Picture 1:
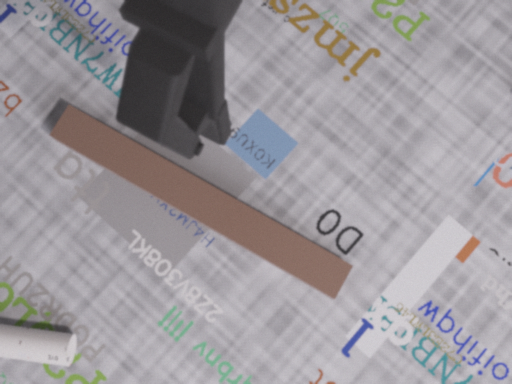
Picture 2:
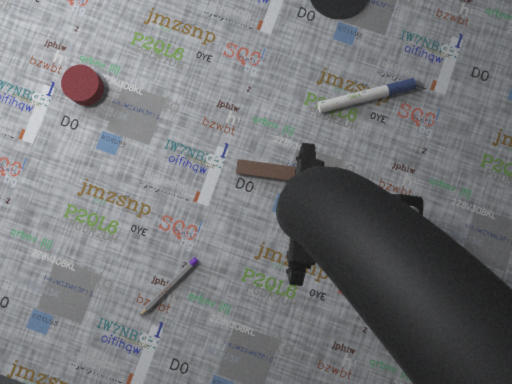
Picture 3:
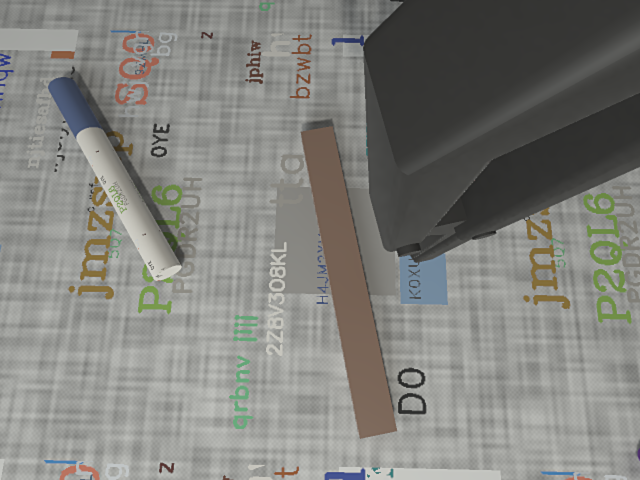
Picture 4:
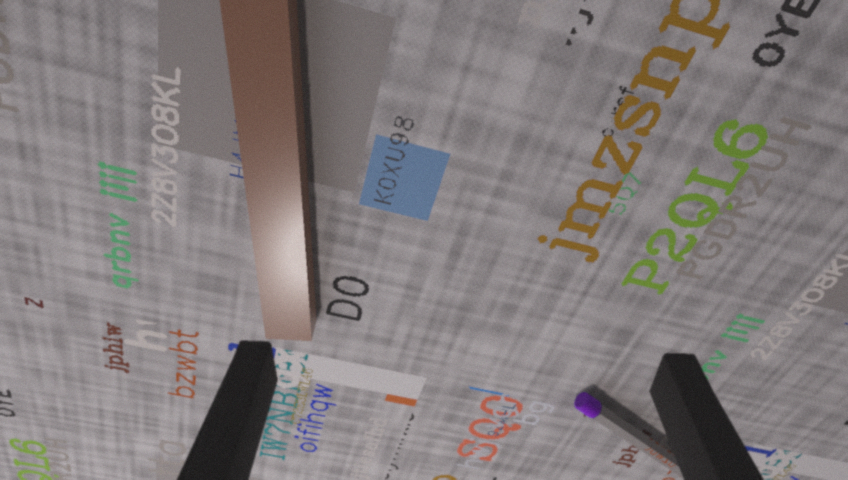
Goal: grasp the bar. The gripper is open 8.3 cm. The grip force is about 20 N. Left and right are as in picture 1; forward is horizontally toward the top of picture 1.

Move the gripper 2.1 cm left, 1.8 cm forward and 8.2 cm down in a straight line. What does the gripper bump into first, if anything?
Nothing
